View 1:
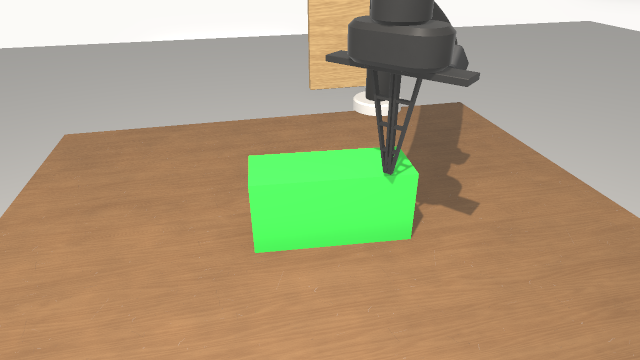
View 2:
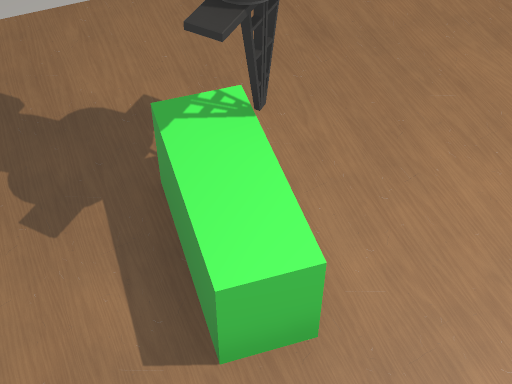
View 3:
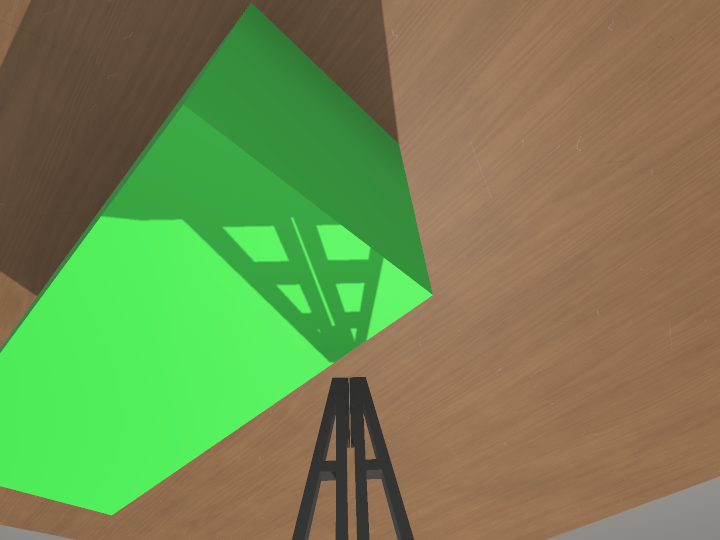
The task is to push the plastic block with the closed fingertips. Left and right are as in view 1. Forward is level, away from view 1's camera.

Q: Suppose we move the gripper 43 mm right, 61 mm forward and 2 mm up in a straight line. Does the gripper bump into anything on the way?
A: No
